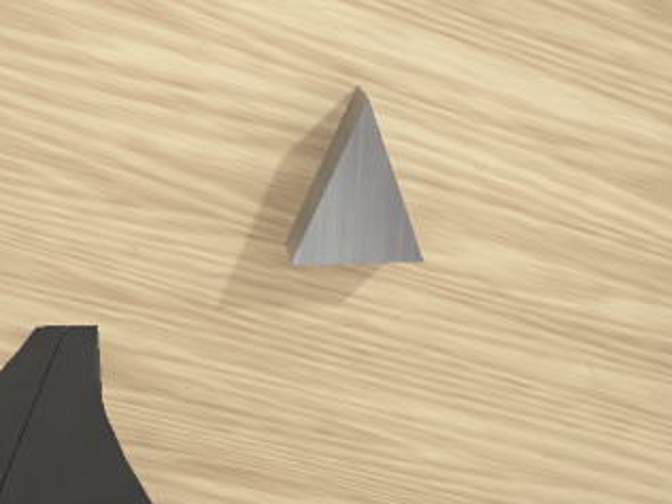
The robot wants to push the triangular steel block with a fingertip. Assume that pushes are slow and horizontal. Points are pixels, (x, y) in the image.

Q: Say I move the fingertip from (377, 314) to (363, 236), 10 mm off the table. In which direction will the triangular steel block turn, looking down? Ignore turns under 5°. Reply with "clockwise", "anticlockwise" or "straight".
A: straight
